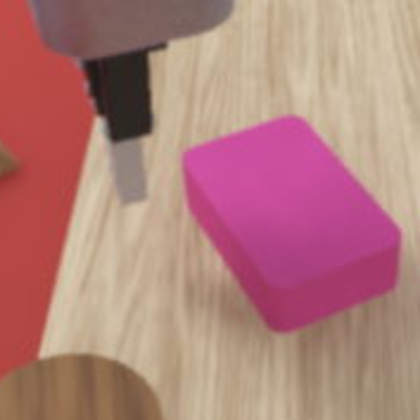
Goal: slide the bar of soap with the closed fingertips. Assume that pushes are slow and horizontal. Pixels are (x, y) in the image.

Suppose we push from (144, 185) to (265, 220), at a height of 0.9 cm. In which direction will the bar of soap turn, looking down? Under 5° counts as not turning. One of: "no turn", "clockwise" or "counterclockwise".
clockwise
